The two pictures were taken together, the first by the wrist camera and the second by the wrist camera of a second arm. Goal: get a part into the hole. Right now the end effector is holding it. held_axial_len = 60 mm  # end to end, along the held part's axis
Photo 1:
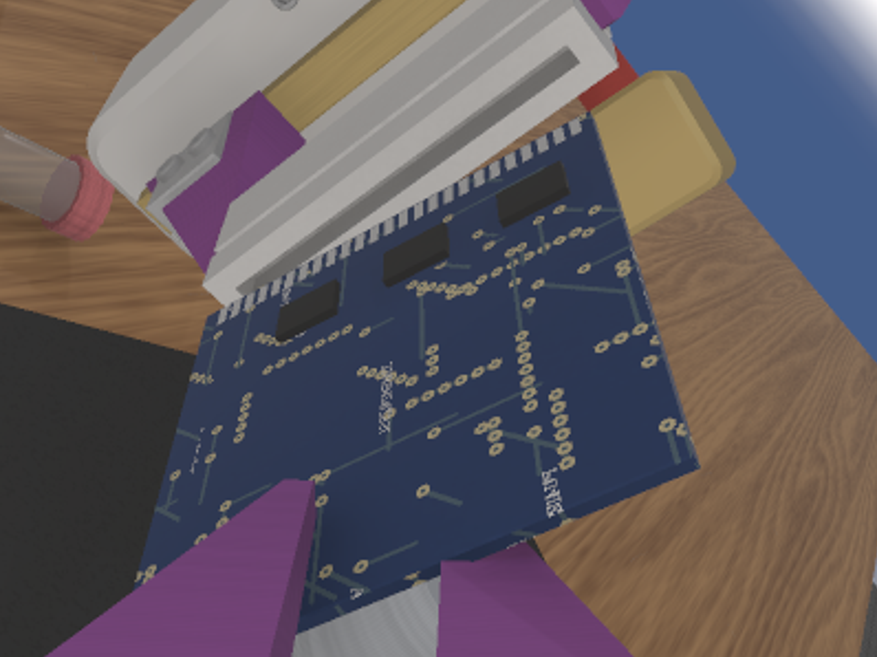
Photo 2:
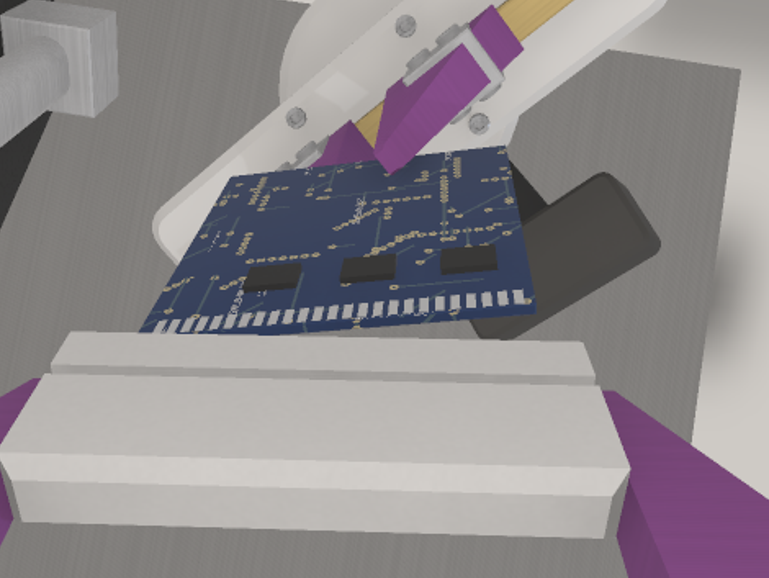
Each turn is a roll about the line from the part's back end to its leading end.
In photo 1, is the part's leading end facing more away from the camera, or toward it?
away
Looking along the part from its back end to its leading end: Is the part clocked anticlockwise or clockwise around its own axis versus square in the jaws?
anticlockwise
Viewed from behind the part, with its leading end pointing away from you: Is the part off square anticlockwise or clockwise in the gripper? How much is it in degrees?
anticlockwise, 31 deg
